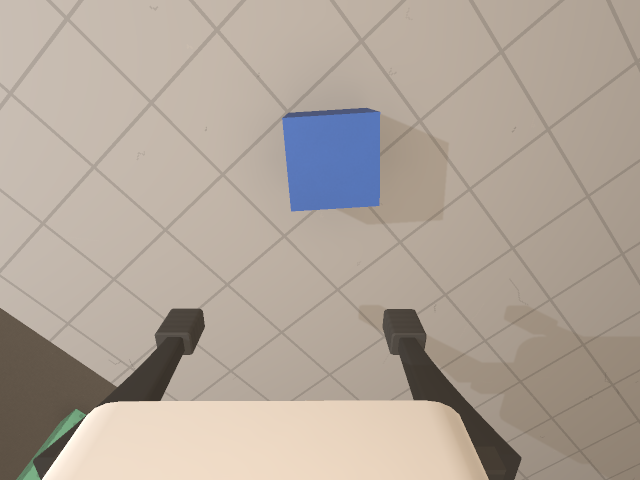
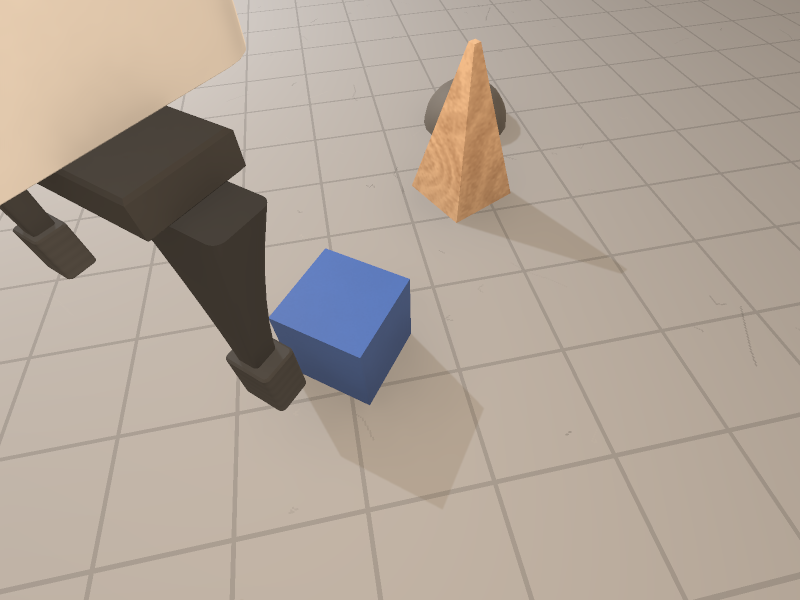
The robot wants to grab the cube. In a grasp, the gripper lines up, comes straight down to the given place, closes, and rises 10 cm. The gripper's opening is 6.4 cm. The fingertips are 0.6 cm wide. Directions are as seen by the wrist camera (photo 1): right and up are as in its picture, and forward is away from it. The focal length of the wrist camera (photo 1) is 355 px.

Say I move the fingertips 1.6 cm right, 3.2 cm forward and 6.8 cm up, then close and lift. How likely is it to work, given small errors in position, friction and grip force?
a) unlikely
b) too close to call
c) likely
c
